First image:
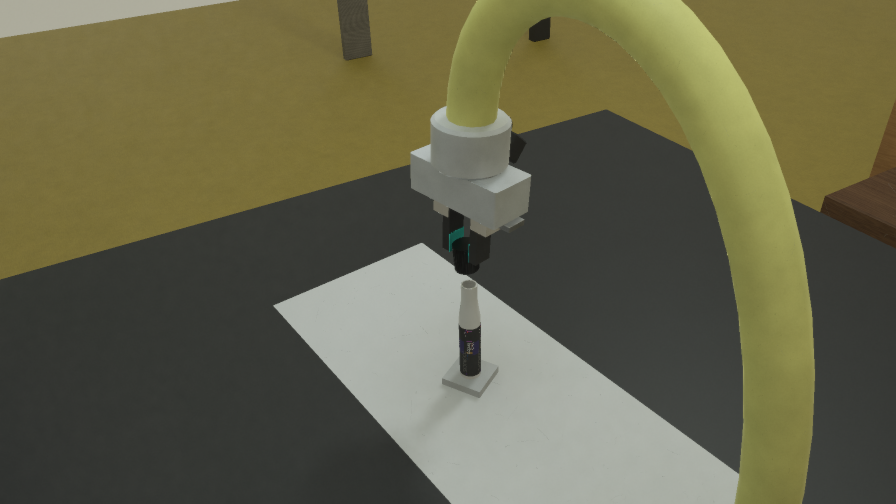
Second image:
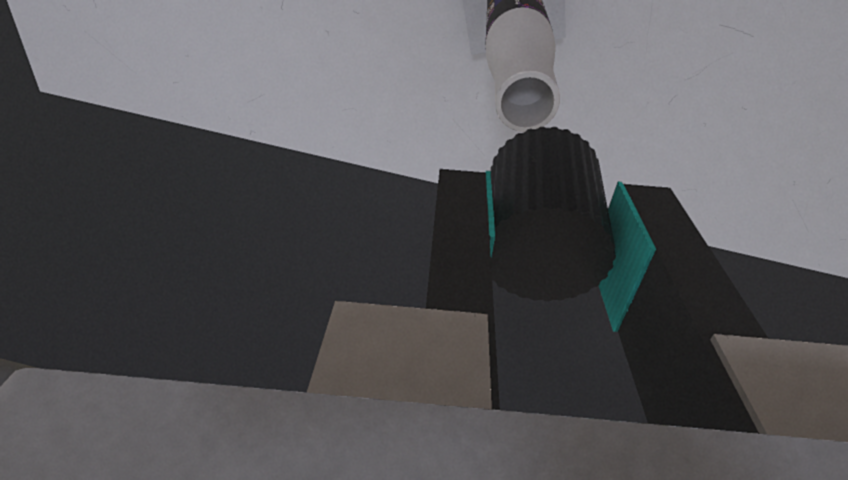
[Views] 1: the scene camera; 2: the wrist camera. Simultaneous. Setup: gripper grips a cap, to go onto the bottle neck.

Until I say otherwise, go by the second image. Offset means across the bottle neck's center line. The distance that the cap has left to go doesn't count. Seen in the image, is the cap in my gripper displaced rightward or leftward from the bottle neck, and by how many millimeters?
Rightward, 1.3 mm

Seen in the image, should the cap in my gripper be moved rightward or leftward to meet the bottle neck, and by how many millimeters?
Leftward, 1.3 mm

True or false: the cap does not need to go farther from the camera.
True

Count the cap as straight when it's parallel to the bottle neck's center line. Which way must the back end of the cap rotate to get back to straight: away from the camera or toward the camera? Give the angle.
Toward the camera, 2°

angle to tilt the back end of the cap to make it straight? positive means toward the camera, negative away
+2°

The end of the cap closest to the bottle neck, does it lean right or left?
It leans right.

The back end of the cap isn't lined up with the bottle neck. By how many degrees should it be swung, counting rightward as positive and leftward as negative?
+4°
